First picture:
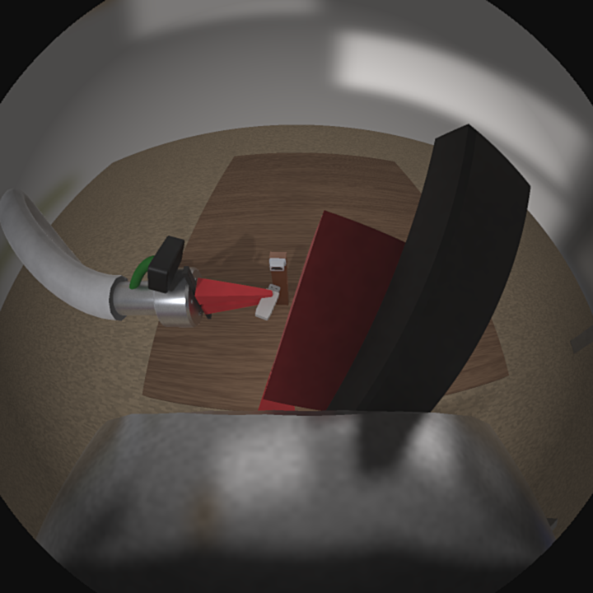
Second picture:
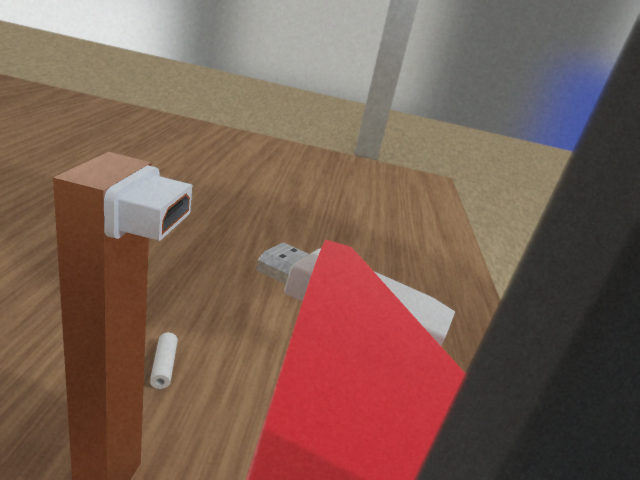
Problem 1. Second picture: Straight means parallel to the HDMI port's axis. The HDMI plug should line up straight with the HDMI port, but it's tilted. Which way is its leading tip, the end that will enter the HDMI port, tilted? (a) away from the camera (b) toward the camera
a
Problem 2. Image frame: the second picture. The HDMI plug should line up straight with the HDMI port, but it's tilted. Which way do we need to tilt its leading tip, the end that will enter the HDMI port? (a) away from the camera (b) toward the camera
b
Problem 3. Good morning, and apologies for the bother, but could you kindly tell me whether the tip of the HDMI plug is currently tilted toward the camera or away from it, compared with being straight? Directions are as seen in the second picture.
Away
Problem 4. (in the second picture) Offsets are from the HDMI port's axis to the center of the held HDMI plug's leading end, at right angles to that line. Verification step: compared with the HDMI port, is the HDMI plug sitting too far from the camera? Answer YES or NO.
YES
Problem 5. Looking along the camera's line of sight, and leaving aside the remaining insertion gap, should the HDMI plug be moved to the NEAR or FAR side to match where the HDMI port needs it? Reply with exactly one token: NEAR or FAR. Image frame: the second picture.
NEAR
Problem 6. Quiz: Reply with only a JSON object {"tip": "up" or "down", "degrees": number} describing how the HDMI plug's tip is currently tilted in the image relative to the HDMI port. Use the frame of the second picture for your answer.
{"tip": "up", "degrees": 9}
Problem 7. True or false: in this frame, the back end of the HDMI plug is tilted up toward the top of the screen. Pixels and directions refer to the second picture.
False
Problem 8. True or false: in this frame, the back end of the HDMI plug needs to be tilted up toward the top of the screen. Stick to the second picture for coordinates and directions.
True
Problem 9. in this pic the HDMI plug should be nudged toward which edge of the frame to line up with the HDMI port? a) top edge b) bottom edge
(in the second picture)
a
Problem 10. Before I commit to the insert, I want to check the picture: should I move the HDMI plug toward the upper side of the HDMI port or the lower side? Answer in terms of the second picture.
Move it toward the upper side in the picture.
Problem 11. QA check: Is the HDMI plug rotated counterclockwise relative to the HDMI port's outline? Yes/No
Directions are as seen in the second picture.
No
